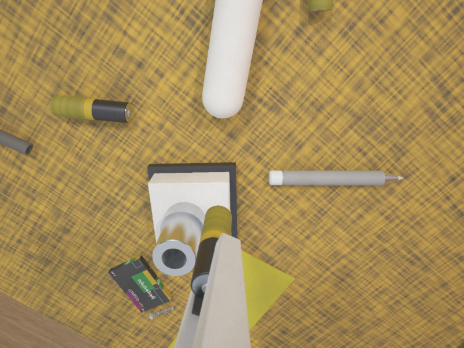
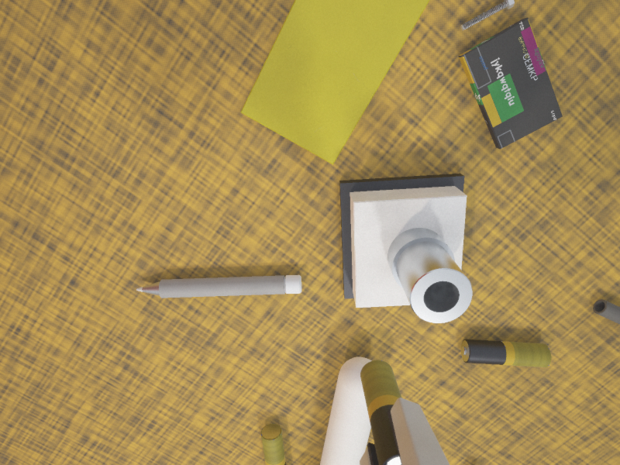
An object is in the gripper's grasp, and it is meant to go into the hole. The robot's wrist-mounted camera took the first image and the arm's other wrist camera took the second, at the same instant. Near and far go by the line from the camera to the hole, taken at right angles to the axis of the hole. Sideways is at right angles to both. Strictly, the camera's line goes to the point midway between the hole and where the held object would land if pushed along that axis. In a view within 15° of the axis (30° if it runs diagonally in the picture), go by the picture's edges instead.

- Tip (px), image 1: (218, 216)
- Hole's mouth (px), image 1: (174, 258)
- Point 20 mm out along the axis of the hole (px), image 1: (167, 282)
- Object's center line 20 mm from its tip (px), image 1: (215, 239)
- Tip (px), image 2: (376, 373)
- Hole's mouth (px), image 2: (441, 297)
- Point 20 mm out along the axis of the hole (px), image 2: (457, 323)
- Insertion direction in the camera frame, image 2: [0.01, -0.35, 0.94]
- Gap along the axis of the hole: 6.7 mm
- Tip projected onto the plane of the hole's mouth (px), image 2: (374, 363)
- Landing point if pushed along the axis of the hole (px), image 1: (219, 210)
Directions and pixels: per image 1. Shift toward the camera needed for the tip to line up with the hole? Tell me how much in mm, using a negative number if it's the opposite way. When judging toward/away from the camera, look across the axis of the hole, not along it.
-38.5
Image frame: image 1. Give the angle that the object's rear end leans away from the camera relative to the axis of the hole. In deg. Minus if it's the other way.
3
